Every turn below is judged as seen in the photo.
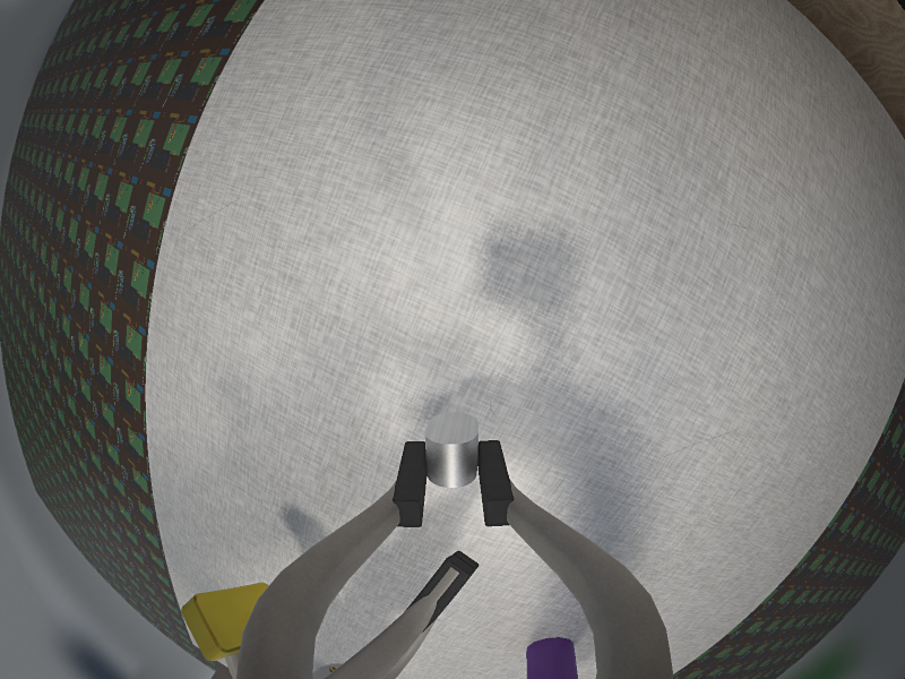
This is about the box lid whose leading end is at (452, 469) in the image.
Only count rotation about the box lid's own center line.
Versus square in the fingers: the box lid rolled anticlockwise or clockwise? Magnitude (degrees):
clockwise, 7°

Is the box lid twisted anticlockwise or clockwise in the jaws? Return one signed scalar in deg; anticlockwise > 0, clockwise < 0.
-7
